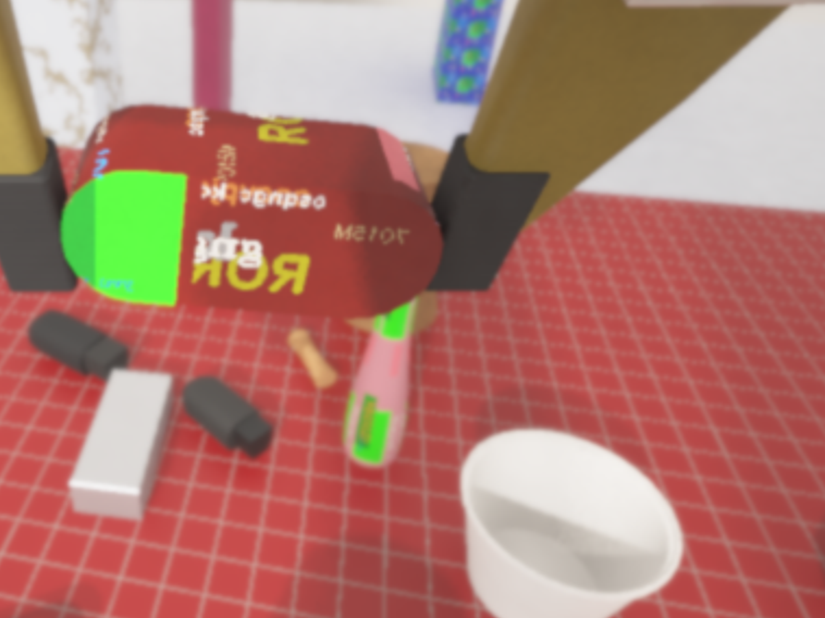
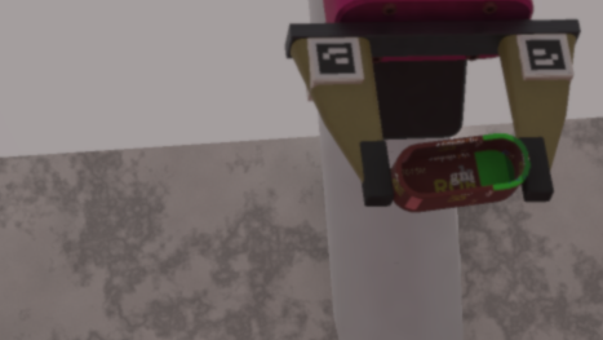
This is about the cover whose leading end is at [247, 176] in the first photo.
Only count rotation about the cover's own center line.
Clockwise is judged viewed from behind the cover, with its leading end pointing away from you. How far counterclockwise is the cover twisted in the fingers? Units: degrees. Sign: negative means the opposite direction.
-6
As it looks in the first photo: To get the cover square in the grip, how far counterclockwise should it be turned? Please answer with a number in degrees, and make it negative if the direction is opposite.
+6
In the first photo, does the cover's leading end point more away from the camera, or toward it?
away
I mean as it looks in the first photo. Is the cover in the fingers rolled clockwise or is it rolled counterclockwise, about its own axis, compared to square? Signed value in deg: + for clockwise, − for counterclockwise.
+6
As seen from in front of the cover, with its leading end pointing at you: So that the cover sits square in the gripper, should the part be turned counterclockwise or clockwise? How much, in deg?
6° clockwise
